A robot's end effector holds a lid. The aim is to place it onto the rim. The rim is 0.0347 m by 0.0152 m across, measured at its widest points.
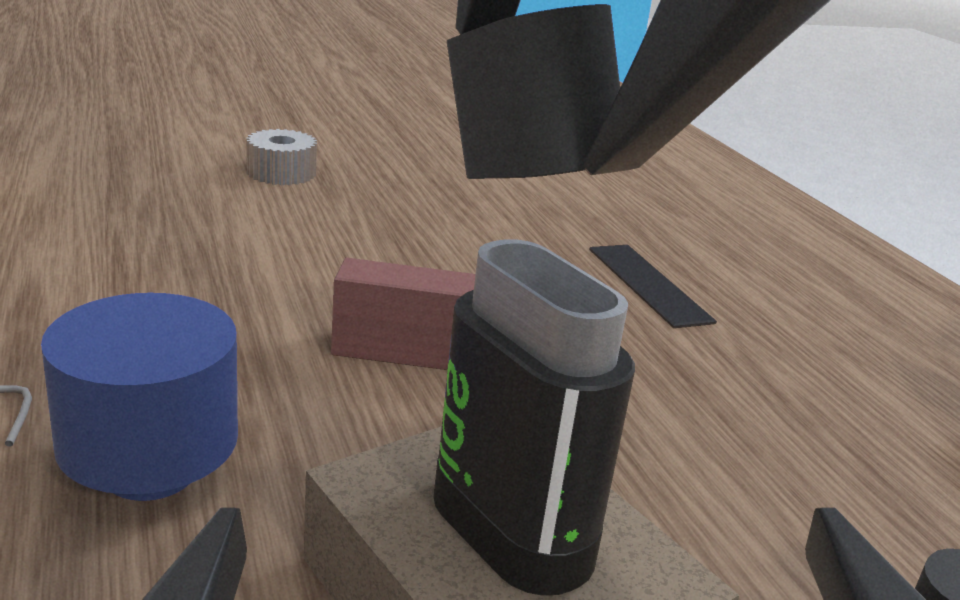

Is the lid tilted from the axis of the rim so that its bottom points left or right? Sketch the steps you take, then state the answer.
Bottom at x=543, y=170
20 mm back along its center line: x=528, y=62
If it were straight, that would be at x=558, y=64
The difference has a component of 30.2 px left
At about 5.51 px/mm, that's 30.2 / 5.51 = 5.5 mm
Its tail end leans asin(5.5 / 20) = 16° that way, so its bottom points right
So: Right
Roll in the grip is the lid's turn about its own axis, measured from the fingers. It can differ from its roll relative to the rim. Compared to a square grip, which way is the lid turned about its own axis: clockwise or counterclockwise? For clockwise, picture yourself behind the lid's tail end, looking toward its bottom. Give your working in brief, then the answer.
Across its bottom, its midline runs from x=493, y=178 to x=590, y=161
Square in the fingers, that would run from x=498, y=178 to x=585, y=162
So it's rolled about 10° clockwise
So: Clockwise
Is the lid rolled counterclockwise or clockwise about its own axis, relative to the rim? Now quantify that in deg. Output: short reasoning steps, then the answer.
Across its bottom, its midline runs from x=493, y=178 to x=590, y=161
Matched to the rim, that would run from x=499, y=178 to x=584, y=162
So it's rolled about 11° clockwise
So: Clockwise, 11°
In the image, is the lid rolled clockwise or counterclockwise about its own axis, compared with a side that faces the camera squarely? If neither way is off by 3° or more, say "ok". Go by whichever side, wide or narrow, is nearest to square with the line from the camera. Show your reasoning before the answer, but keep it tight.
Across its bottom, its midline runs from x=493, y=178 to x=590, y=161
Square to the camera, that would run from x=488, y=178 to x=598, y=162
So it's rolled about 28° counterclockwise
So: Counterclockwise
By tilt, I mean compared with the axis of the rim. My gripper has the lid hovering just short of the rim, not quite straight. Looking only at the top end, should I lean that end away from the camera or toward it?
Toward the camera.
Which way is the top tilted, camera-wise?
Away from the camera.
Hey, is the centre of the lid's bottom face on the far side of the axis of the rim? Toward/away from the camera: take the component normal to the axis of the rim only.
Yes
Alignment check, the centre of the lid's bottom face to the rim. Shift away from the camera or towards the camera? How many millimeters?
Towards, 8.9 mm
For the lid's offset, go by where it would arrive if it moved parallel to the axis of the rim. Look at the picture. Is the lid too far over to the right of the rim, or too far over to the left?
left
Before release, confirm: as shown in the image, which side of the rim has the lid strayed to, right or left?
Left
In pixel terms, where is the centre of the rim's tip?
x=550, y=276
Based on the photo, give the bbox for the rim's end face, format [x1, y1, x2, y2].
[478, 239, 627, 319]
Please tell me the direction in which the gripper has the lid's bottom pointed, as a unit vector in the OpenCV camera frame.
[0.15, 0.97, 0.17]
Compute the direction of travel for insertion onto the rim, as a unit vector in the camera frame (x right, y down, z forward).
[-0.10, 0.89, 0.45]
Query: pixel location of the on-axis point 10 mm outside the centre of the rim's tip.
x=557, y=227
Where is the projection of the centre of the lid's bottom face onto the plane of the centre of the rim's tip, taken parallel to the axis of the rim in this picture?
x=531, y=254
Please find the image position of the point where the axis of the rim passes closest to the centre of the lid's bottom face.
x=563, y=189
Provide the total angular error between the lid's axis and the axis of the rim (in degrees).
22°
